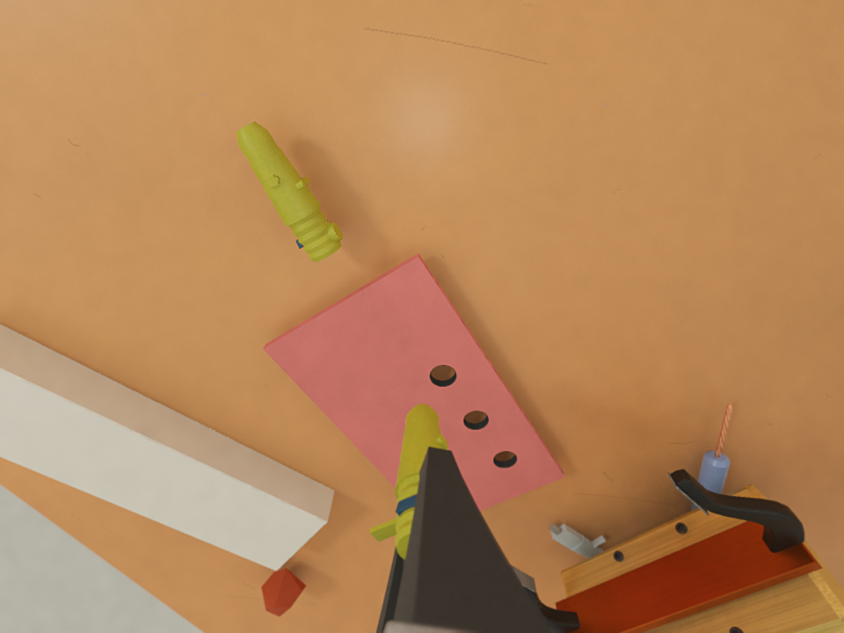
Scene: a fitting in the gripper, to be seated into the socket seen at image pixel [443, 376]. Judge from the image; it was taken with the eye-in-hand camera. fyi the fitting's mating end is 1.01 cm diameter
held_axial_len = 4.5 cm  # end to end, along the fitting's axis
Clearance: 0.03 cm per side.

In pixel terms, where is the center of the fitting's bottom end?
x=422, y=411
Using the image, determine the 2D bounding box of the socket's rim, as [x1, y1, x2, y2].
[430, 365, 455, 386]
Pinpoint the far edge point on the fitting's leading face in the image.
x=422, y=420
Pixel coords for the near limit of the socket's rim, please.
x=442, y=365
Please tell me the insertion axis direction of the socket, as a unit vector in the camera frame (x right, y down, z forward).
[0.00, -0.48, 0.88]
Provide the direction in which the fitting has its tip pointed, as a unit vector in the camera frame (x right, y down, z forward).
[0.00, -0.46, 0.89]
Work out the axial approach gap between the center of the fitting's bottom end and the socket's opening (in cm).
4.21 cm
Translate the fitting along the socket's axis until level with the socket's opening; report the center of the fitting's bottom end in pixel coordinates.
x=422, y=340
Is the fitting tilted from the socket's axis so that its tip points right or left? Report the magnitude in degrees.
0°
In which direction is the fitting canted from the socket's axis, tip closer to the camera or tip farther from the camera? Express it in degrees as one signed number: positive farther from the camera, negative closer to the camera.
1
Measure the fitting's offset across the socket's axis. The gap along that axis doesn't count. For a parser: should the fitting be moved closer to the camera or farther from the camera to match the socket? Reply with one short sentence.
It should be moved farther from the camera.
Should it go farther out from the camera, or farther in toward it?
Farther out from the camera, 17.6 mm.
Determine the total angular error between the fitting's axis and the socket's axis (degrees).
1°
